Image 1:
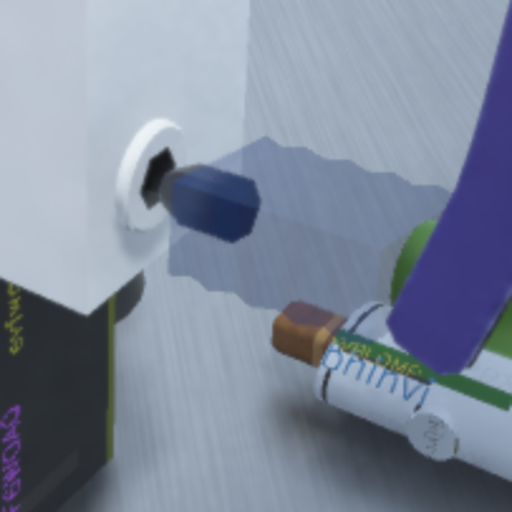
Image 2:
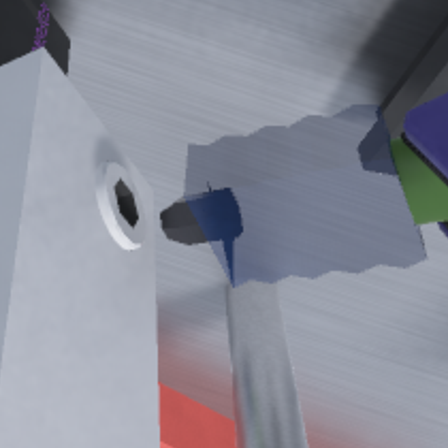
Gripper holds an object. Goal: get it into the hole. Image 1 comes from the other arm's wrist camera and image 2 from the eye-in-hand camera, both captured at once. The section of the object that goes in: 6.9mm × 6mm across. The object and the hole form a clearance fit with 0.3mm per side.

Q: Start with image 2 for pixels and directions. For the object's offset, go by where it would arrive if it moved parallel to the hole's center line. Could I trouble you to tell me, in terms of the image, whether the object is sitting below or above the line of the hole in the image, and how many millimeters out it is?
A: Below, 4.2 mm

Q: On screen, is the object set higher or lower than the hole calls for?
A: lower

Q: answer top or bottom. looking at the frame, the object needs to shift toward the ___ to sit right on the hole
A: top

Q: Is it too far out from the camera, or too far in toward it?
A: Too far out from the camera, 1.5 mm.

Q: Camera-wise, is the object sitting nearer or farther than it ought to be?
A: farther

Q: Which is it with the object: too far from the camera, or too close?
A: Too far from the camera, 1.5 mm.

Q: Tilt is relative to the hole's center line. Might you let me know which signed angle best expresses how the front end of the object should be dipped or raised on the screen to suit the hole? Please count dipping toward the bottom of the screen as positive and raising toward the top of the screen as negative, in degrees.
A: +4°

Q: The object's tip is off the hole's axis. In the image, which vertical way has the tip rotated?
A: Up
